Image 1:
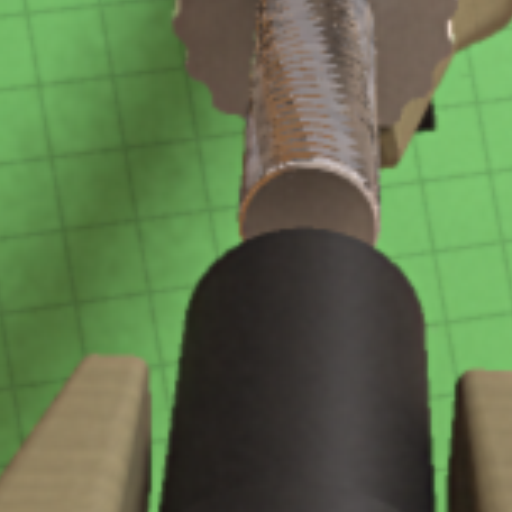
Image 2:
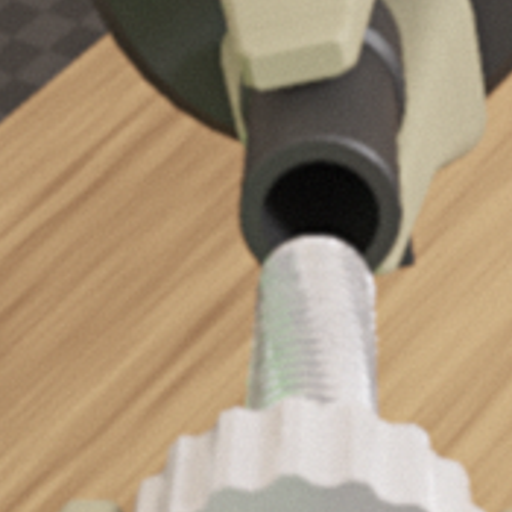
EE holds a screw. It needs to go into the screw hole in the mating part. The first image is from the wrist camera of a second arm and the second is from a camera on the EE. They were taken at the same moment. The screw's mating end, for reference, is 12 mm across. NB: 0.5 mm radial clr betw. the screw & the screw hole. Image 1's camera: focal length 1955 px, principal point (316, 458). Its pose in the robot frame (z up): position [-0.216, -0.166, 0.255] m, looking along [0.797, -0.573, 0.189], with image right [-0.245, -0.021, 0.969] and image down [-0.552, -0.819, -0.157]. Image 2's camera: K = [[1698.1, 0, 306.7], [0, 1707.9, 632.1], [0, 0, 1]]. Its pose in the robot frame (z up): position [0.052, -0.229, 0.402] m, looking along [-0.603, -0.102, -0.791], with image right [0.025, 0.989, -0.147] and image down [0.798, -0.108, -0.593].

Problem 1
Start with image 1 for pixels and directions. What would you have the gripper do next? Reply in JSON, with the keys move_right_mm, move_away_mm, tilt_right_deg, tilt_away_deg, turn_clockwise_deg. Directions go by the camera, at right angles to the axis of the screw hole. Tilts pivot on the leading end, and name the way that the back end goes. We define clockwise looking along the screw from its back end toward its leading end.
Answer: {"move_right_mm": 0.0, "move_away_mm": -0.4, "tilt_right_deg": 0, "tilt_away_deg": 0, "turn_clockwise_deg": 0}
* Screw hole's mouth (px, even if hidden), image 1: (304, 332)
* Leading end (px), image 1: (309, 228)
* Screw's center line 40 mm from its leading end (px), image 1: (314, 35)
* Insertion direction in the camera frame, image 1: [-0.02, 0.57, -0.82]
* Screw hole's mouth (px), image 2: (320, 217)
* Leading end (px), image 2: (314, 289)
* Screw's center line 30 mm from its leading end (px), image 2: (310, 451)
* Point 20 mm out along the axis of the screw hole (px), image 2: (318, 303)
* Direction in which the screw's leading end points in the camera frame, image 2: [0.02, -0.62, 0.78]
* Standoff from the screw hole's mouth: 17.0 mm
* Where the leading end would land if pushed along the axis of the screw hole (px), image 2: (316, 217)
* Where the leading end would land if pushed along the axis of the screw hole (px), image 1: (305, 337)
